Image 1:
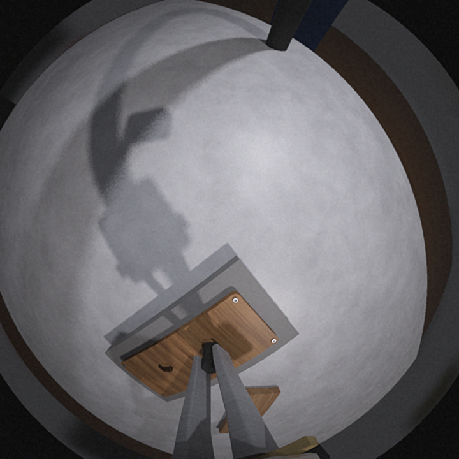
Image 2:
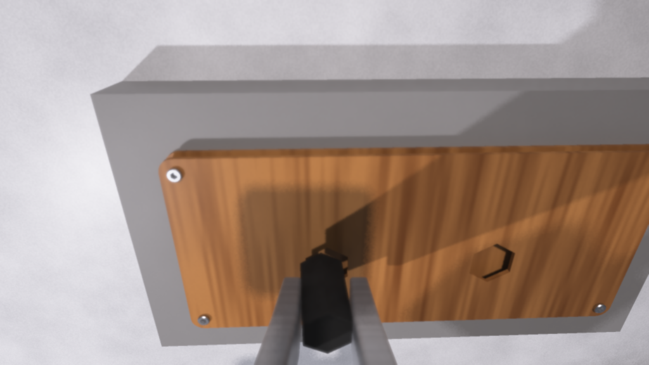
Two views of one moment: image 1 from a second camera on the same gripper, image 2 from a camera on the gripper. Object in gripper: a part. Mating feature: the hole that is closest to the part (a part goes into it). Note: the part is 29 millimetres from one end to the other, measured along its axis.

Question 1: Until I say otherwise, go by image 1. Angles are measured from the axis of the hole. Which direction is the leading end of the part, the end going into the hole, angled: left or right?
right
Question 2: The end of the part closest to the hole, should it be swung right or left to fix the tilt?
It should be swung left.
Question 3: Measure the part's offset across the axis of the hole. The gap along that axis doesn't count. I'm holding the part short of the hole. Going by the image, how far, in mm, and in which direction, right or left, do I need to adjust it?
3.2 mm, left
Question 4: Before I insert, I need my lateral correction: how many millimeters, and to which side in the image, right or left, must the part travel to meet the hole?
3.2 mm, left
